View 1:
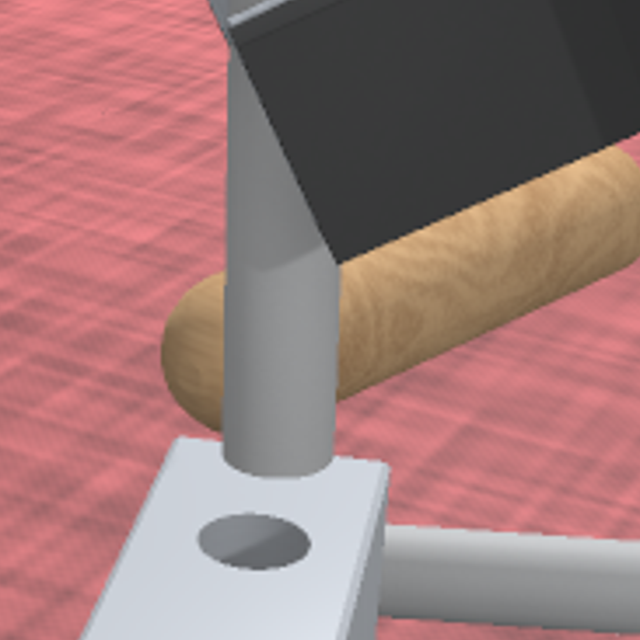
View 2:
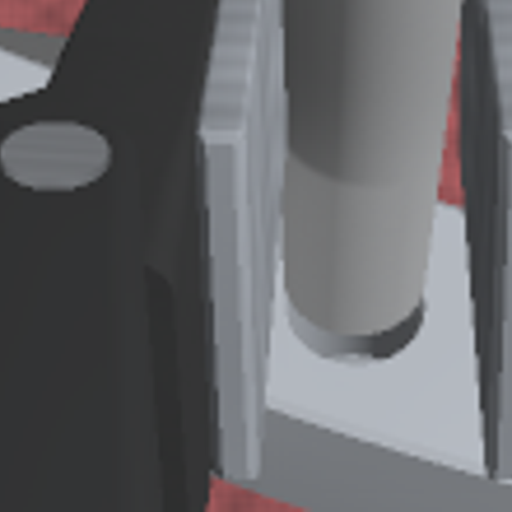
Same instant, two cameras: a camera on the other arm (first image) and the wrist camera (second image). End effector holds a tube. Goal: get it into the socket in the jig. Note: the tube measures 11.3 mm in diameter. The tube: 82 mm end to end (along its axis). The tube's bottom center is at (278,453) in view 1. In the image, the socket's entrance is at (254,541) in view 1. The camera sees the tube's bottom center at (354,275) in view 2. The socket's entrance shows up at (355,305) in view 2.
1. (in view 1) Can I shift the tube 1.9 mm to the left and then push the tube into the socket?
Yes. It's already straight, so go ahead.
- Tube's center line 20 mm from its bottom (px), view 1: (283,269)
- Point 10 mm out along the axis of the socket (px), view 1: (259,455)
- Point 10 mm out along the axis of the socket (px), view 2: (356,256)
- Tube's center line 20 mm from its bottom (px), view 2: (362,153)
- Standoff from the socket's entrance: 10.2 mm
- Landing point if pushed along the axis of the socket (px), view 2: (353,324)
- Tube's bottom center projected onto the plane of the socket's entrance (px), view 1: (272,541)
